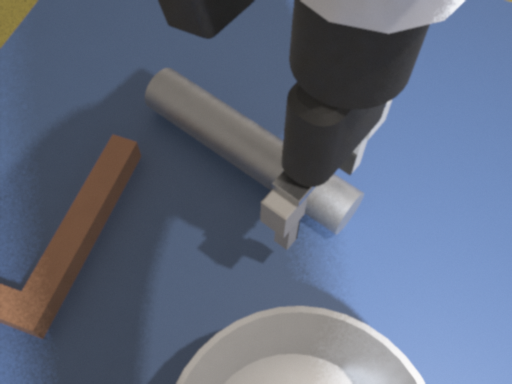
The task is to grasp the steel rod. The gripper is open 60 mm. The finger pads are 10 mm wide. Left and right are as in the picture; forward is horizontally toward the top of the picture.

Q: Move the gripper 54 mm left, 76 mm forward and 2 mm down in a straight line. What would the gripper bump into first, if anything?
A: Nothing
